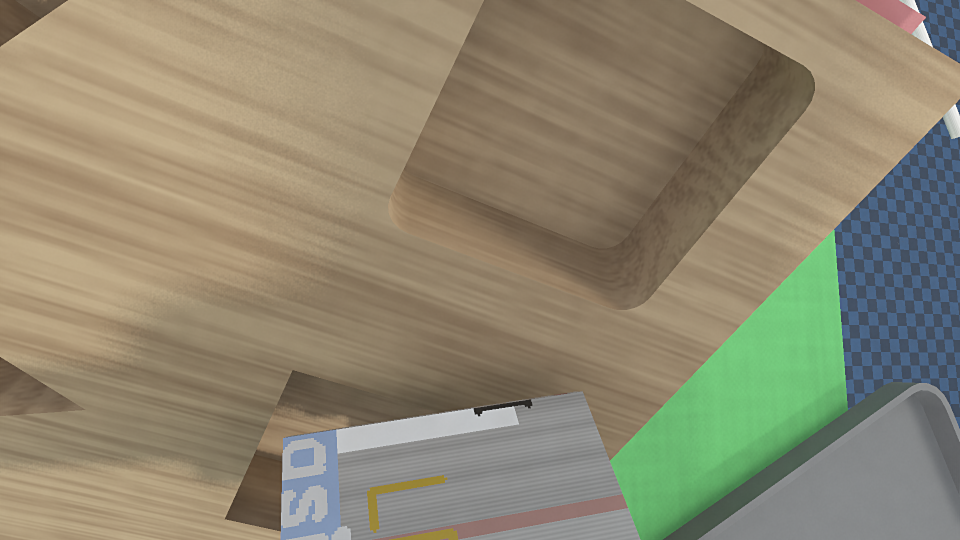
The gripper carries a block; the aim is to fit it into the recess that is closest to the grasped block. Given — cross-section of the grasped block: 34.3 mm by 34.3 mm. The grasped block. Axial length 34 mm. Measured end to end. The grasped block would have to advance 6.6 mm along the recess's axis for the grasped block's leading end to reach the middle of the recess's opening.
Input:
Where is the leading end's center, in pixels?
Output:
(441, 488)

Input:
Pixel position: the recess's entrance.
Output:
(376, 482)

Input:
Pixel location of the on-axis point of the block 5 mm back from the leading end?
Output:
(447, 524)

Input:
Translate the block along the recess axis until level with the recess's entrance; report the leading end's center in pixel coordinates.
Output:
(441, 446)

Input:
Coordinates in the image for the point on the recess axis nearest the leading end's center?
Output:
(372, 524)

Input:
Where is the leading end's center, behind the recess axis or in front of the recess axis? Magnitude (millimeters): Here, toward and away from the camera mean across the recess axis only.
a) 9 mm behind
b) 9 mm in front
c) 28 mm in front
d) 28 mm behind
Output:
b

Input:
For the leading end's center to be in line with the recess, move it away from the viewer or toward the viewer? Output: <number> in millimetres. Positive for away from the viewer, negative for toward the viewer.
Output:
9

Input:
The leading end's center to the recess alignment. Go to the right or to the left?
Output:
left

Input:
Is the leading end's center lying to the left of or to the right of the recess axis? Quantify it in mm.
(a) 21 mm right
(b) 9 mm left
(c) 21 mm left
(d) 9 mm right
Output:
d

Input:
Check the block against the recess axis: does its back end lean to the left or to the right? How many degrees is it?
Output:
10° right

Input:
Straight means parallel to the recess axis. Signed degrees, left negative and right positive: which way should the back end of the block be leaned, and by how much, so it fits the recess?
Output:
-10°

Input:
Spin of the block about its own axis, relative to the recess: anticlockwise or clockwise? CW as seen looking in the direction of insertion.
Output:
anticlockwise

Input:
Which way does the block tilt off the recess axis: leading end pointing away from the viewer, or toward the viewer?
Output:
toward

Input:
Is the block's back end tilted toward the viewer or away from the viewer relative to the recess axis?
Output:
away
